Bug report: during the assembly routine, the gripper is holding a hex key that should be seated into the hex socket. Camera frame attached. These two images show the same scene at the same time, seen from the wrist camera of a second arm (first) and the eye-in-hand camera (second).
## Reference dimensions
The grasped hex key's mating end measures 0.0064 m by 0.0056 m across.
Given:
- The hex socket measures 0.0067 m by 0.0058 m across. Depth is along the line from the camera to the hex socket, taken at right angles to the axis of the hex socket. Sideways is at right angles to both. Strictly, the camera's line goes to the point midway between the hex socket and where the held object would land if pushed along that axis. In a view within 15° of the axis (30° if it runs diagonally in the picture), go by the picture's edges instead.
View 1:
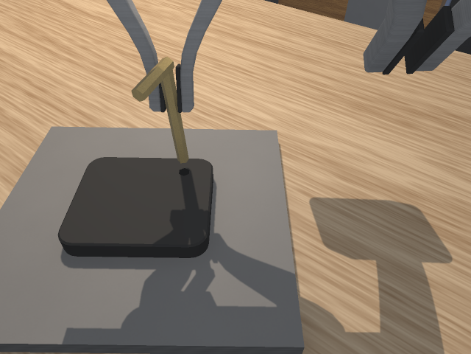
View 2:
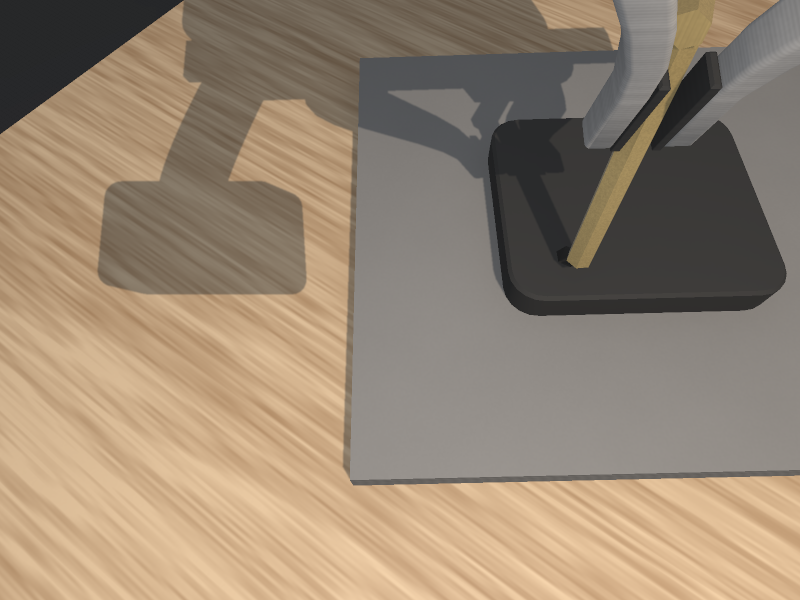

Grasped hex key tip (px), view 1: (183, 159)
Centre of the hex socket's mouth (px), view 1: (184, 171)
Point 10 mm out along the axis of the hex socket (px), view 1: (182, 158)
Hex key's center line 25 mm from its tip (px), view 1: (176, 127)
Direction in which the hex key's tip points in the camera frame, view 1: [0.02, 0.63, 0.77]
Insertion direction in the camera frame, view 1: [-0.02, 0.72, 0.69]
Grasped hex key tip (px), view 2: (578, 260)
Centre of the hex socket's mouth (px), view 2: (568, 256)
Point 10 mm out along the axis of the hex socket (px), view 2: (578, 235)
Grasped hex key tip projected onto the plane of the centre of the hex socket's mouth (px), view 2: (572, 270)
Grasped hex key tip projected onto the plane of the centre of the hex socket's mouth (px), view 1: (184, 166)
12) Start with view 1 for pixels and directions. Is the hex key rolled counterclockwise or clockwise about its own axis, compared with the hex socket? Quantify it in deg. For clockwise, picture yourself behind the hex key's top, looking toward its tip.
23 degrees clockwise
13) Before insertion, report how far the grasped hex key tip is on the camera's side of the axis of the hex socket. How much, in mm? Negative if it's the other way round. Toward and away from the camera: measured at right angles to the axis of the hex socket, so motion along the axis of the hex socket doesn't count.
-4.5
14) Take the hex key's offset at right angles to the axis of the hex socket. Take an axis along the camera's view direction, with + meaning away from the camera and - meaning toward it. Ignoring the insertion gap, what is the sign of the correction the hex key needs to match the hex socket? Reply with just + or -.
-
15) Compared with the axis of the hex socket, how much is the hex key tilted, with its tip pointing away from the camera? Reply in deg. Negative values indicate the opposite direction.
+7
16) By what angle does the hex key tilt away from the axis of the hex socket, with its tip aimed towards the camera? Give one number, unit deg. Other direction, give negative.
-7
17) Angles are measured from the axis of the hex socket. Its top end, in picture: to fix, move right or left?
right
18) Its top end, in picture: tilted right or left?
left
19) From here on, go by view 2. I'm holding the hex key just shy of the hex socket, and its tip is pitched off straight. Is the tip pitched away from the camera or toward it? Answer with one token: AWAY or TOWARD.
TOWARD
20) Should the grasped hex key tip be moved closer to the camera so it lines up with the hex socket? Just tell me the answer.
No
